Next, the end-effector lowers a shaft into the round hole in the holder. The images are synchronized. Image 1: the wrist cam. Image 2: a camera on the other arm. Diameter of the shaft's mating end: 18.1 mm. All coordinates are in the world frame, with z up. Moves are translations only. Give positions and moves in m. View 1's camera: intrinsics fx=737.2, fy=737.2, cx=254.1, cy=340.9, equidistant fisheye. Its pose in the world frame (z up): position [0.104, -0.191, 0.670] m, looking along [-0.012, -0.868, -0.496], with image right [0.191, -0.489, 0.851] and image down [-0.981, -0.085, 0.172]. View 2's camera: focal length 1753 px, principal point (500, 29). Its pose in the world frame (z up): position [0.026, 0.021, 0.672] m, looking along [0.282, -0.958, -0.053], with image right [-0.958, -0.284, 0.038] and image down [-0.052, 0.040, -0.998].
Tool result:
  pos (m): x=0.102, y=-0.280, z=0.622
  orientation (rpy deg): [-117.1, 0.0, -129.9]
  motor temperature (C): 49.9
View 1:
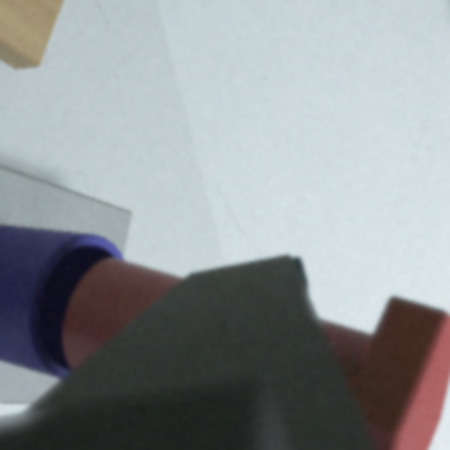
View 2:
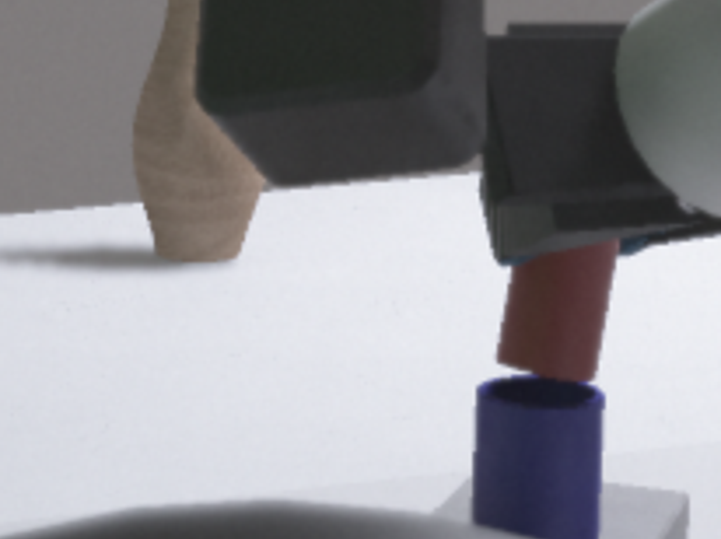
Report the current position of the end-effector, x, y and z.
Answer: x=0.102, y=-0.280, z=0.622
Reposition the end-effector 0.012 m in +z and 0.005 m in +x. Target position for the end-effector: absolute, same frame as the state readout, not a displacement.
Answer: x=0.107, y=-0.280, z=0.634
